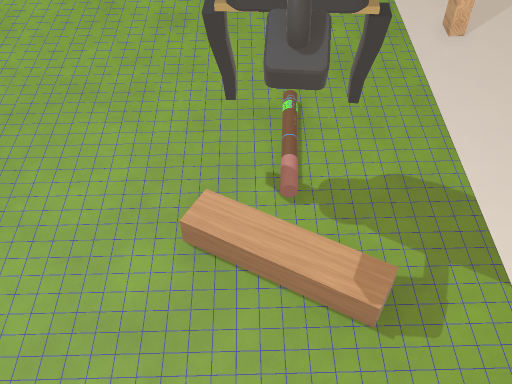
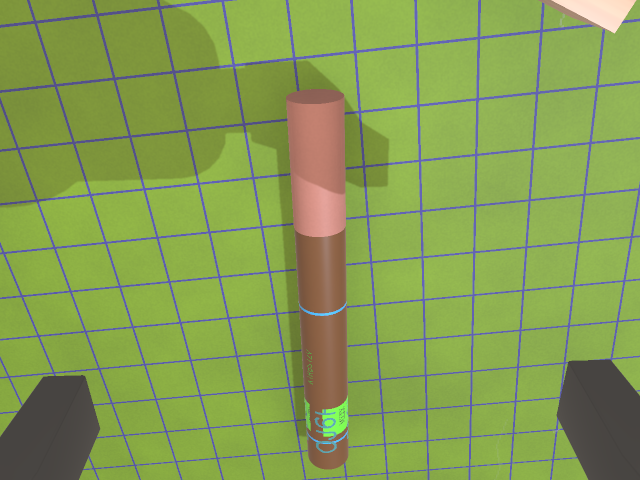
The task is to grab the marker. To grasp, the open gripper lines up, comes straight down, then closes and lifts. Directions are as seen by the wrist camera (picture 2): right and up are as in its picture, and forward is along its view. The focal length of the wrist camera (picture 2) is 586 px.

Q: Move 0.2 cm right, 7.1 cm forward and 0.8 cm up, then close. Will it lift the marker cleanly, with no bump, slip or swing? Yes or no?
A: No

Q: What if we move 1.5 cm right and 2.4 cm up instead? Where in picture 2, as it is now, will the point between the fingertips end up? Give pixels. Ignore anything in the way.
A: (402, 275)

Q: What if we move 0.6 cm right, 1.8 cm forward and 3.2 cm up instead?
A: (354, 237)
